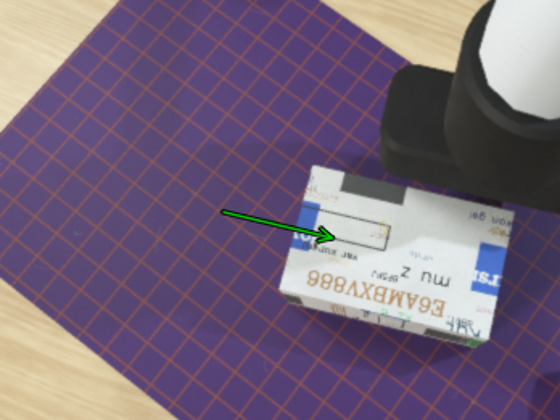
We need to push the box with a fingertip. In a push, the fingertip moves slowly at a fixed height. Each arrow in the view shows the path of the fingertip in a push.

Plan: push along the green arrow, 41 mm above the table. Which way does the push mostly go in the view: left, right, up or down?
right

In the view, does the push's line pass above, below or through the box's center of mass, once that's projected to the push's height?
Through it

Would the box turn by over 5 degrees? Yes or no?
No
